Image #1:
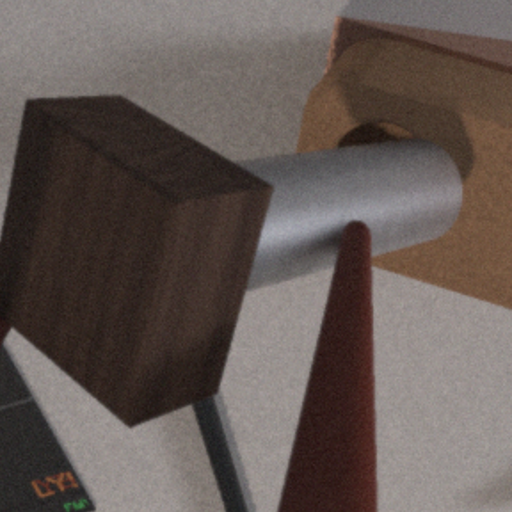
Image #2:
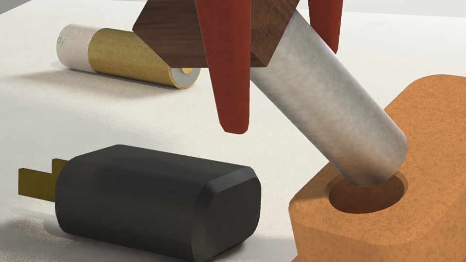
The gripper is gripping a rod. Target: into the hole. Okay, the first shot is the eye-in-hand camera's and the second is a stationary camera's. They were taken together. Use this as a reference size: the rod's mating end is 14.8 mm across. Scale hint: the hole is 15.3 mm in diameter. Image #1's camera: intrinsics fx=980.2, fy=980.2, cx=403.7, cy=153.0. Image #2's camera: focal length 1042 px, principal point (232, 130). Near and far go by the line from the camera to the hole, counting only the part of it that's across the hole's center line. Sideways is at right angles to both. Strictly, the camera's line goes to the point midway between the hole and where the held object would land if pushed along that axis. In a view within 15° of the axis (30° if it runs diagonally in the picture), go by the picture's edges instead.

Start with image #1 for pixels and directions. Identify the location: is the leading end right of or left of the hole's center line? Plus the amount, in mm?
6.1 mm right
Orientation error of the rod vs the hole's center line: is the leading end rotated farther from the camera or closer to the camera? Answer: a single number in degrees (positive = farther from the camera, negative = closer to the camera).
5
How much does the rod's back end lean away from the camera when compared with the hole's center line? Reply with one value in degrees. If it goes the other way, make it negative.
-5
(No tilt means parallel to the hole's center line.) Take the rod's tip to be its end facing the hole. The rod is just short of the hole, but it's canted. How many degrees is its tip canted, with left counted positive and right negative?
-28°
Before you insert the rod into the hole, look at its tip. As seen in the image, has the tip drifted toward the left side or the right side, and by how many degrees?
The right side, 28 degrees
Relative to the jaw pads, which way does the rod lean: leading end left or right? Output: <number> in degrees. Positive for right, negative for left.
32
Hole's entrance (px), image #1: (380, 172)
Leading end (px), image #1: (418, 189)
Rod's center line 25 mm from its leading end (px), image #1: (304, 213)
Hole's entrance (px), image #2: (365, 188)
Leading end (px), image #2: (375, 156)
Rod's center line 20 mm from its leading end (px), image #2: (323, 100)
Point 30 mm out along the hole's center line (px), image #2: (343, 56)
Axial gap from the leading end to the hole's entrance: 3.7 mm
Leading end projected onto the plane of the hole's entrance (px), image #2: (377, 171)
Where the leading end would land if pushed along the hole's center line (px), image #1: (423, 178)
